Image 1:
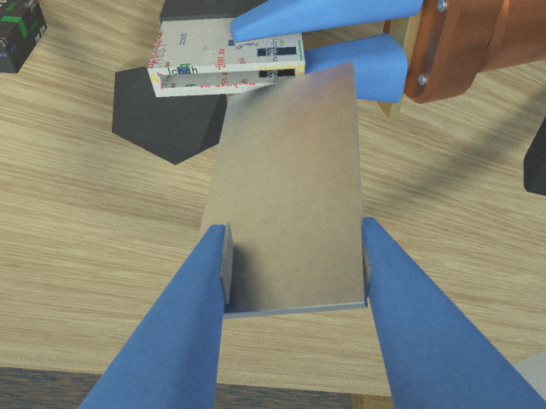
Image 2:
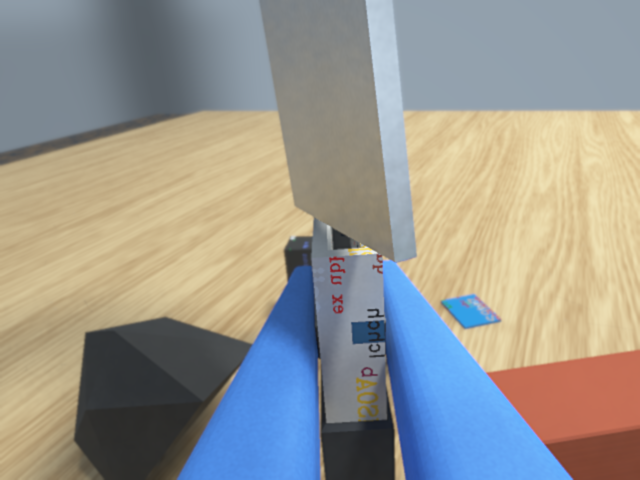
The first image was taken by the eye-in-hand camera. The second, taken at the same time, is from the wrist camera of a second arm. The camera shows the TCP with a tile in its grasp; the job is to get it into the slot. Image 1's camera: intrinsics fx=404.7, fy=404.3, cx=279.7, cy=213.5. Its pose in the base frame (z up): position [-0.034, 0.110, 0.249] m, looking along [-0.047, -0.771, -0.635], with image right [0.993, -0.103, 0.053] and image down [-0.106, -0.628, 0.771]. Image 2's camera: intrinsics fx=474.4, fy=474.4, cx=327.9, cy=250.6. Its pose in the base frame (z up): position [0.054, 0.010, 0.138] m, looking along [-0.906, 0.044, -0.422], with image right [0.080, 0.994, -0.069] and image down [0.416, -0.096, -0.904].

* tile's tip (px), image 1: (289, 82)
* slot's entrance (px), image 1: (228, 79)
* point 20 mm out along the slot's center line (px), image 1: (225, 108)
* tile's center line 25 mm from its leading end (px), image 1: (285, 125)
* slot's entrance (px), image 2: (340, 203)
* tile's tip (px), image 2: (340, 225)
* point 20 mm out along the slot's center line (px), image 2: (335, 120)
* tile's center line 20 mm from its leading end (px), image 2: (325, 121)
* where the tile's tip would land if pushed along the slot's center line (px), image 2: (341, 242)
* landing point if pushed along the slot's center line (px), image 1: (288, 78)
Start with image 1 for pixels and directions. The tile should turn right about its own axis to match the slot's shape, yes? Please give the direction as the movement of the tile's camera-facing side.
yes
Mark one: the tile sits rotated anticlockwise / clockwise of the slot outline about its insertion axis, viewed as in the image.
anticlockwise
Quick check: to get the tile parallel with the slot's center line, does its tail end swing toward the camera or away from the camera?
toward
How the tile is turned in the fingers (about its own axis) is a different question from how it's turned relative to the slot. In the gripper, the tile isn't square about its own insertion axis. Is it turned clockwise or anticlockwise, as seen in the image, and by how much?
anticlockwise, 20°
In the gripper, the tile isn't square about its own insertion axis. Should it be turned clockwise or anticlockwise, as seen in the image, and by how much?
clockwise, 20°
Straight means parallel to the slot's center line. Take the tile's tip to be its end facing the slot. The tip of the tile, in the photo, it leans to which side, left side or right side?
right
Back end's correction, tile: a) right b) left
a
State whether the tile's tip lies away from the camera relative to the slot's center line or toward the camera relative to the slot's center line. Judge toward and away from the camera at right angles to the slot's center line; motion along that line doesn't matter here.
toward
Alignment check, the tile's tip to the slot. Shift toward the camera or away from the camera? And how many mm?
away, 1.3 mm
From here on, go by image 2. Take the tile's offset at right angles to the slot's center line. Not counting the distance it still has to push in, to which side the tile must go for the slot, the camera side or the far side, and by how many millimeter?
To the far side, 24.9 mm.
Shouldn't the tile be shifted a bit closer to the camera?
No
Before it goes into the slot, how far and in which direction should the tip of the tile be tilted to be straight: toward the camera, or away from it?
6° away from the camera
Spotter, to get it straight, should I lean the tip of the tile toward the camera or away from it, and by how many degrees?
Away from the camera, 6°
